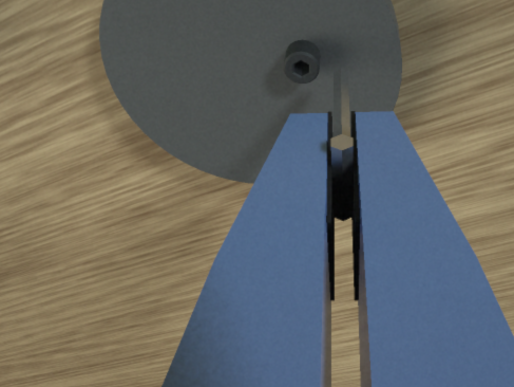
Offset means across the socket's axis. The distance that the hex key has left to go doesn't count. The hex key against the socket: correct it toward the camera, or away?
away
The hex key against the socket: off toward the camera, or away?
toward the camera
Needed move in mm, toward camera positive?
-0.9 mm
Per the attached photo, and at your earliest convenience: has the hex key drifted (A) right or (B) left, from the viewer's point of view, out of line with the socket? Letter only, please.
A
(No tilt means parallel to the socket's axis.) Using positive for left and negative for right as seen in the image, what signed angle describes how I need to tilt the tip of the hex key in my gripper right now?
-1.7°
